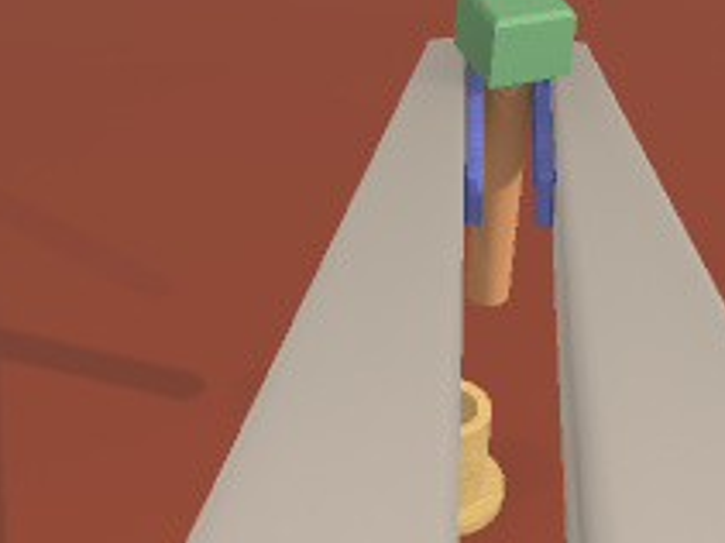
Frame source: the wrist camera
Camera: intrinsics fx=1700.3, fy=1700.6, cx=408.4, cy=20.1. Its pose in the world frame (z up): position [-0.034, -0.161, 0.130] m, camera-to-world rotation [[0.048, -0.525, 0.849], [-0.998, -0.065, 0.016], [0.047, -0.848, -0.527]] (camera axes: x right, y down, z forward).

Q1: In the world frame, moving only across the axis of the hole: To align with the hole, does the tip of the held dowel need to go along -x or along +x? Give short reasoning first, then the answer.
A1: Move right ≈ -2.4 mm, along [-0.04, -1.00, 0.00]
Move farther from the camera ≈ -5.9 mm, along [1.00, -0.04, 0.00]
x: -2.4 × -0.04 + -5.9 × 1.0 = -5.8 mm
So: -x
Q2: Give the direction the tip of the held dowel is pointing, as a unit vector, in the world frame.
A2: [-0.02, 0.01, -1.00]
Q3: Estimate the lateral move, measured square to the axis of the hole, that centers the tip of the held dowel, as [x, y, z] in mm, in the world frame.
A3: [-5.8, 2.6, 0.0]
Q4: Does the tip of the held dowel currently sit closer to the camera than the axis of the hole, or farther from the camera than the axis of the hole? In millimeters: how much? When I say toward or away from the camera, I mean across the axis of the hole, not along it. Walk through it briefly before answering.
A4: Tip at (486, 295), hole at (451, 406)
Gap along the axis ≈ 9.3 mm
Pushed straight in, it lands at (479, 366)
Its miss has a component of 42.8 px farther from the camera
Scale that way ≈ 7.21 px/mm
Offset = 42.8 / 7.21 = 5.9 mm
So: Farther, 5.9 mm
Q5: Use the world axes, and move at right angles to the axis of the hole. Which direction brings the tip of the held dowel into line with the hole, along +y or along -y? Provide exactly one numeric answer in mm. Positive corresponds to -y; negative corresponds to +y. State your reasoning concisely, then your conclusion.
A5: Move right ≈ -2.4 mm, along [-0.04, -1.00, 0.00]
Move farther from the camera ≈ -5.9 mm, along [1.00, -0.04, 0.00]
y: -2.4 × -1.0 + -5.9 × -0.04 = 2.6 mm
So: -2.6
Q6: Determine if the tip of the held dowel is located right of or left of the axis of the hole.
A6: Right
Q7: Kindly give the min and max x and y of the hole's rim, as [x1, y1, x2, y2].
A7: [425, 387, 478, 426]
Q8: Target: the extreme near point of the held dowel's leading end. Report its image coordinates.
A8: (485, 306)
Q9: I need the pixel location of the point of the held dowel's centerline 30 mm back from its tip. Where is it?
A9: (514, 30)
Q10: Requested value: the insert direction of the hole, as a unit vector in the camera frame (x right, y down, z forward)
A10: [-0.05, 0.85, 0.53]
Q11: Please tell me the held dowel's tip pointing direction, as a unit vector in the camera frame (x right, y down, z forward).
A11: [-0.06, 0.86, 0.51]
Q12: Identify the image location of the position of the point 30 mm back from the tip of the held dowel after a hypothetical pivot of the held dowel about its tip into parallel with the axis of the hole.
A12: (510, 33)
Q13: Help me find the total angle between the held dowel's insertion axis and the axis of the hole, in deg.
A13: 1 deg
